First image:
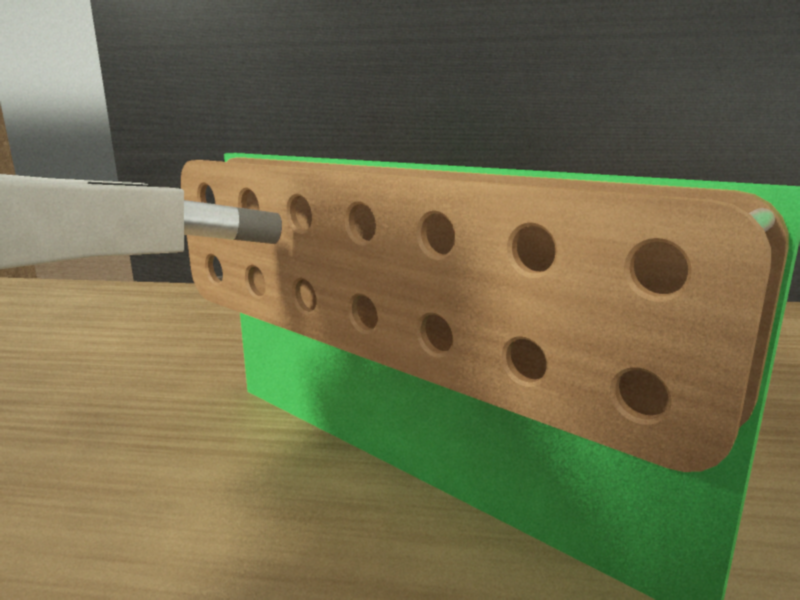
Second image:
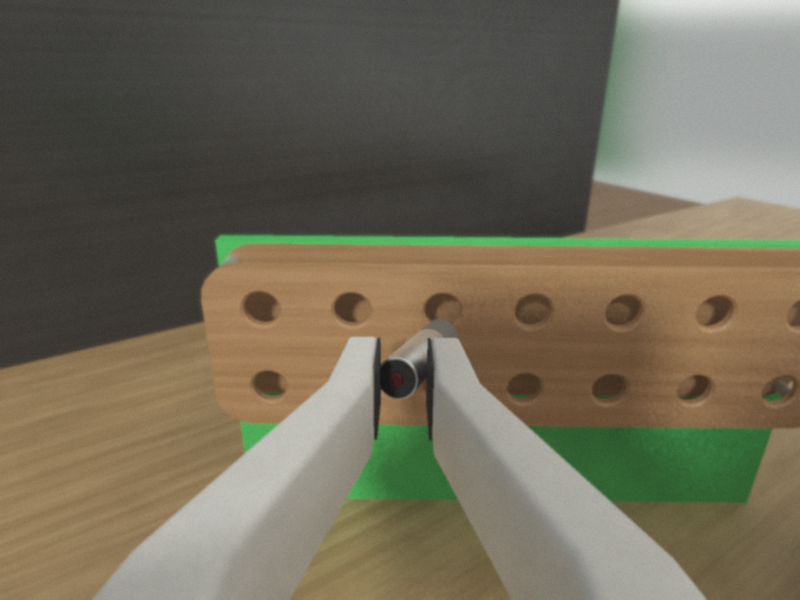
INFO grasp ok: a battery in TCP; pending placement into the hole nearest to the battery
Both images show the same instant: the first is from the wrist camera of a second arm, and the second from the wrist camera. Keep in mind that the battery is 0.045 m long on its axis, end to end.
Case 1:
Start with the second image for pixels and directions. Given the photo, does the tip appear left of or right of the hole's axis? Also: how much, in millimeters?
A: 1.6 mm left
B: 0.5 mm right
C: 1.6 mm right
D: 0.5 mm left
A
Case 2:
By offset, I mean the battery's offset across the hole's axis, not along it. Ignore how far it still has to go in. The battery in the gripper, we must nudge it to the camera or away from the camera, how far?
To the camera, 3.7 mm.
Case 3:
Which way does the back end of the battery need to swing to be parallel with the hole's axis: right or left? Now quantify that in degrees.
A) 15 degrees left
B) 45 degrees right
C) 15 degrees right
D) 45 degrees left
C
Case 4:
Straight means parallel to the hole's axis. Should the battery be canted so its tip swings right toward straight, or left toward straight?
Left
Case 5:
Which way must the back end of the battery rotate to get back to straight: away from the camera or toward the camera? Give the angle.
Away from the camera, 16°
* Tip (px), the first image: (276, 228)
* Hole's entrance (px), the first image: (298, 213)
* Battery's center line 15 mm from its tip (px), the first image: (231, 223)
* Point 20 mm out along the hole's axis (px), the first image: (249, 221)
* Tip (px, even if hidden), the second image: (441, 335)
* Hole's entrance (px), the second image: (442, 311)
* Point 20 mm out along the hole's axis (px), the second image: (447, 340)
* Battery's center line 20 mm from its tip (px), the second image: (423, 352)
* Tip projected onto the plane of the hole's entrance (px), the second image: (439, 322)
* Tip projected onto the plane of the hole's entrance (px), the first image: (297, 225)
